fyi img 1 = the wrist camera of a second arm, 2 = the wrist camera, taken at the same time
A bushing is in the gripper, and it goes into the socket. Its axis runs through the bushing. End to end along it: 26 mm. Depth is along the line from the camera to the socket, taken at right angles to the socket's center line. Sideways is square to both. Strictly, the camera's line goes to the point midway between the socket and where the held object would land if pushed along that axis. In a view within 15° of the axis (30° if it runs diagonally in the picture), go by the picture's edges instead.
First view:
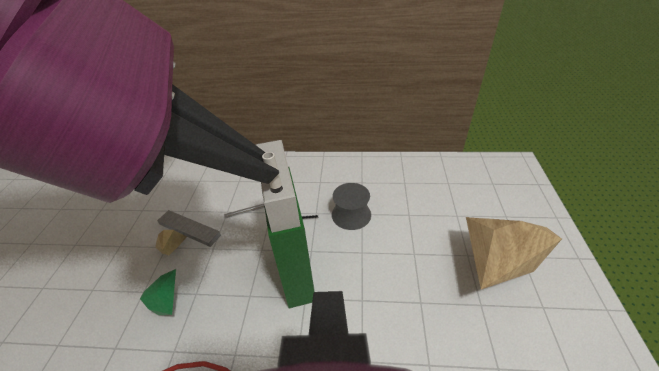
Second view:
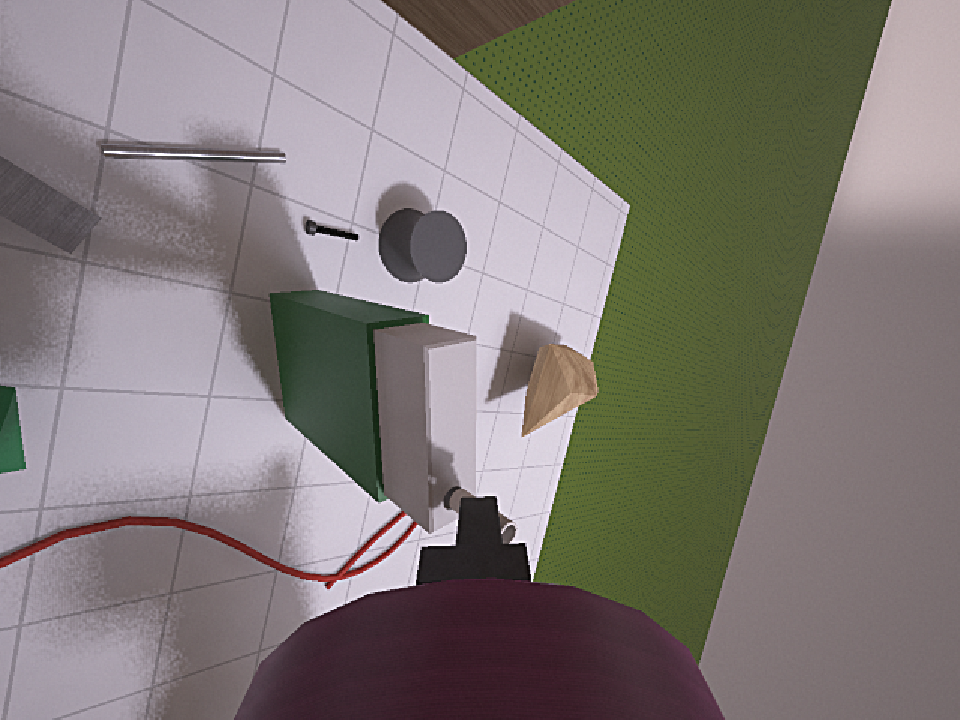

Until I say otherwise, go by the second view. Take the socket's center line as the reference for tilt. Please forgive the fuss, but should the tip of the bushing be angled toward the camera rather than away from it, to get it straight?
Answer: Yes
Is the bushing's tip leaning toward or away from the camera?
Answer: It's leaning away from the camera.
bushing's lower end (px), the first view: [275, 184]
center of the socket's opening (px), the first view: [276, 188]
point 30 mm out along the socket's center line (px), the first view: [269, 154]
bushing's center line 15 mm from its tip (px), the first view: [271, 168]
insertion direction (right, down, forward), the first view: [0.05, 0.73, 0.69]
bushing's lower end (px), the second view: [458, 499]
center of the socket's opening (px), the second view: [453, 498]
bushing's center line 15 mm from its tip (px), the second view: [486, 519]
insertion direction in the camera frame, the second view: [-0.67, -0.21, 0.71]
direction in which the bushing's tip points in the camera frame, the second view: [-0.64, -0.18, 0.74]
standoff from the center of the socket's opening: 2.7 mm
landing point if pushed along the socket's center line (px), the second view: [453, 496]
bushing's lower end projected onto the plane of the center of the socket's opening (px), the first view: [276, 187]
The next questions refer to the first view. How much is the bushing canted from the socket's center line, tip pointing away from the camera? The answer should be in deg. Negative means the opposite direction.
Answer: -2.2
